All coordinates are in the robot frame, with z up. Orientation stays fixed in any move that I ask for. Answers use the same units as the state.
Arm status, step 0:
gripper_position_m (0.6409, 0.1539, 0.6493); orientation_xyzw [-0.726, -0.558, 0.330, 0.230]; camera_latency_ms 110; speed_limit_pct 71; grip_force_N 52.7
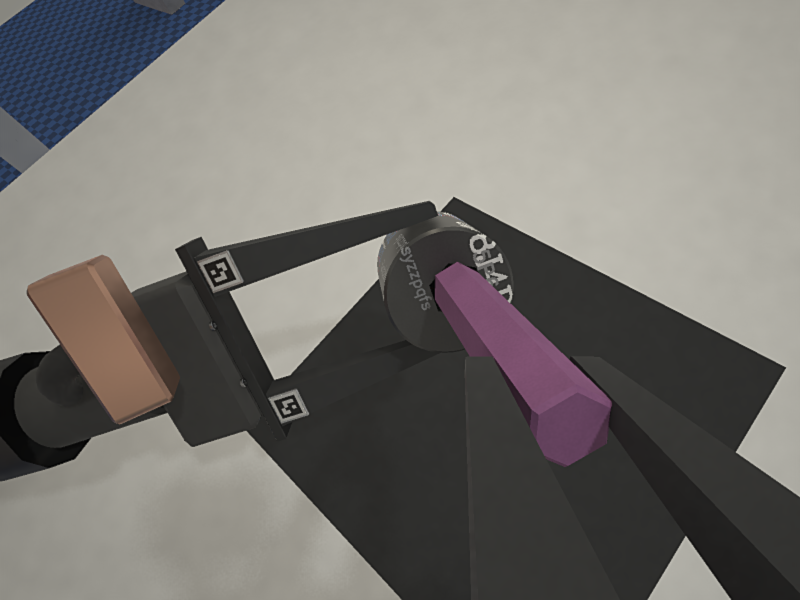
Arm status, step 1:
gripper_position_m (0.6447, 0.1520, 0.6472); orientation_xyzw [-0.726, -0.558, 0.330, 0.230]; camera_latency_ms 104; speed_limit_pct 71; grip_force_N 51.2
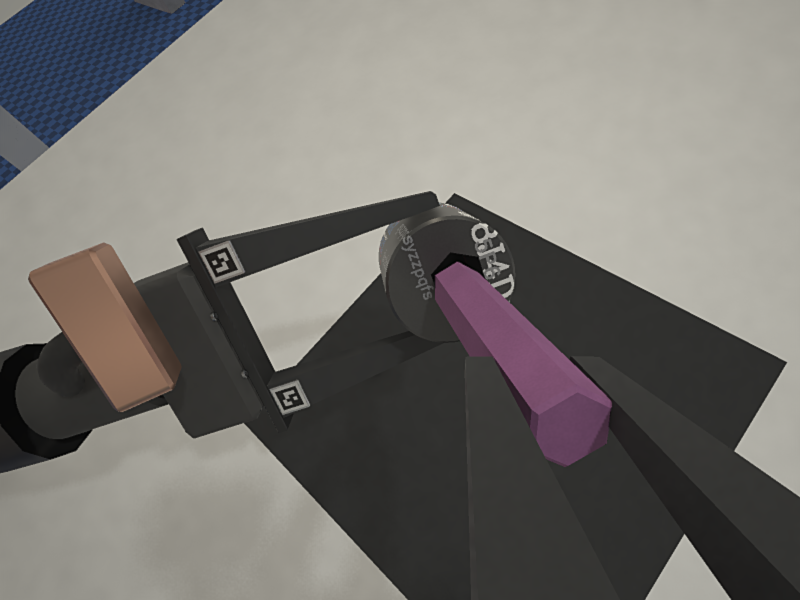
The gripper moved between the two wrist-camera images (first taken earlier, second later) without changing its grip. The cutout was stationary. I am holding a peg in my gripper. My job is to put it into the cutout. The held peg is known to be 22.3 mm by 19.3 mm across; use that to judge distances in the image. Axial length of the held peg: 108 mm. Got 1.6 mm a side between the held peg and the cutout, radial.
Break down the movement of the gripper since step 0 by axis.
(0.0038, -0.0019, -0.0021)
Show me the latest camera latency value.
104 ms
